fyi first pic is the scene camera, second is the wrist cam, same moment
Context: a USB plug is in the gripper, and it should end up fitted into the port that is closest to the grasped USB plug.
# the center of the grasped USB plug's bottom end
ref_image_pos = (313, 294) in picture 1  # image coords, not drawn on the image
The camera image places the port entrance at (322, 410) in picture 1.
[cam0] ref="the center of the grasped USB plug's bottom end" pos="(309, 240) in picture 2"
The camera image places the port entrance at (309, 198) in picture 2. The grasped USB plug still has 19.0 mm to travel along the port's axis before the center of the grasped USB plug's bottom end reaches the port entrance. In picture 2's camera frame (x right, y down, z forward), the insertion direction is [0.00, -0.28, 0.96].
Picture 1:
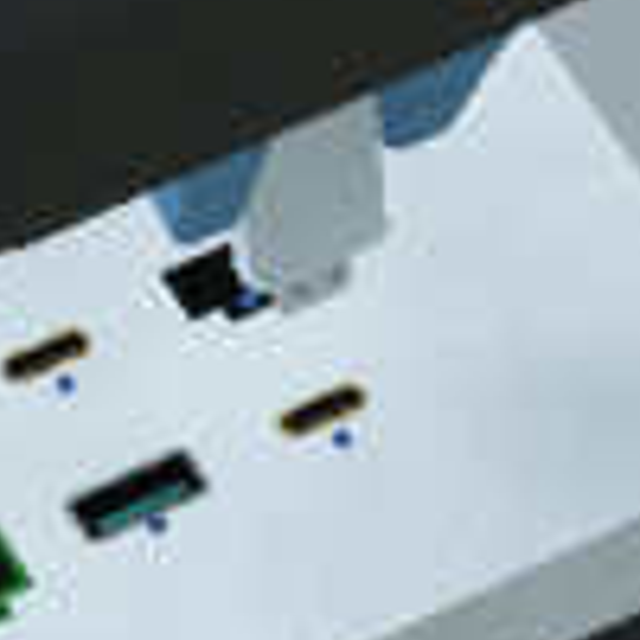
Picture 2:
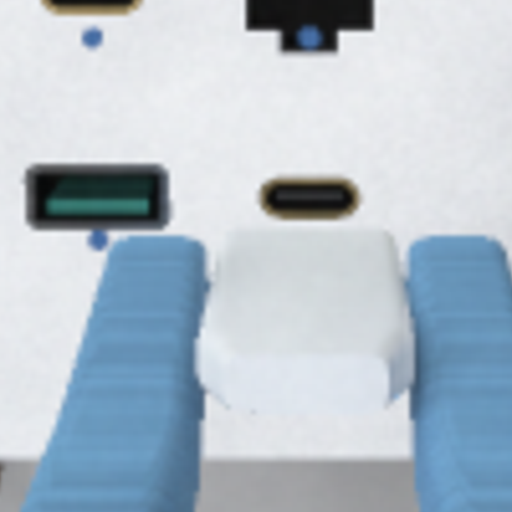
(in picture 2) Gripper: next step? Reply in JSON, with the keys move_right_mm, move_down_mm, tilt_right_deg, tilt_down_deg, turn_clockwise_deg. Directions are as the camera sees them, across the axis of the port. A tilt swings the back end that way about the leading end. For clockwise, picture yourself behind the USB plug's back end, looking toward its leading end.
{"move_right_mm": 0.0, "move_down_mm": 0.0, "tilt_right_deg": 0, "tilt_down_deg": 0, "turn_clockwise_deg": 0}
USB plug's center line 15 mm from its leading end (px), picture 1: (306, 199)
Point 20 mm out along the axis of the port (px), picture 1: (313, 288)
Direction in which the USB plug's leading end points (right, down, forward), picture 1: [0.01, 0.54, 0.84]
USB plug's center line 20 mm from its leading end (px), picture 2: (307, 296)
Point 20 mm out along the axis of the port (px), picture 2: (309, 242)
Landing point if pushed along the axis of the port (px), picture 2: (309, 198)
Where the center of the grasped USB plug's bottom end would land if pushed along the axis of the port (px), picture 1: (322, 410)
